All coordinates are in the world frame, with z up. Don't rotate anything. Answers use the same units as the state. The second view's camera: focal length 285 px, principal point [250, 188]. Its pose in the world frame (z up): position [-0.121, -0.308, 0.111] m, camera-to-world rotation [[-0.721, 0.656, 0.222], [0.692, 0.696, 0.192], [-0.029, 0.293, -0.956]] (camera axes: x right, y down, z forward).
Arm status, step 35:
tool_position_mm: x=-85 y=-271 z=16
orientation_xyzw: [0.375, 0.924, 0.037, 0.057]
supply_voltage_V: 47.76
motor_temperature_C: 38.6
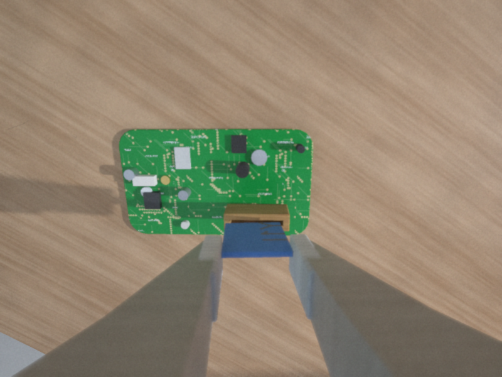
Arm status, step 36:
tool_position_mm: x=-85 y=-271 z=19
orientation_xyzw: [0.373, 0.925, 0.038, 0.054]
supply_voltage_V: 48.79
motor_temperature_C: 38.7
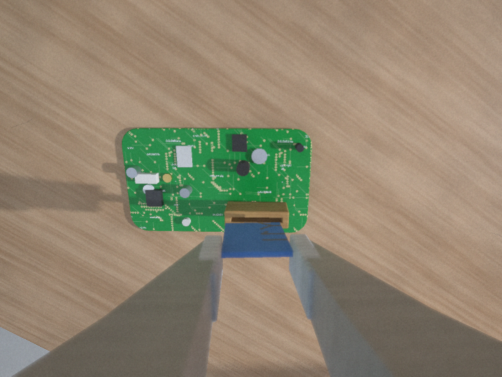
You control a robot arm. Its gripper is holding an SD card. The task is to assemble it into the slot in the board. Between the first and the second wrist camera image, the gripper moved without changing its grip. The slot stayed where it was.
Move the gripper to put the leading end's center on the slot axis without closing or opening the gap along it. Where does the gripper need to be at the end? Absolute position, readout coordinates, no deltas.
x=-85 y=-269 z=19
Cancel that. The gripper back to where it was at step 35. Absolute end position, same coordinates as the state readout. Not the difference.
x=-85 y=-271 z=16
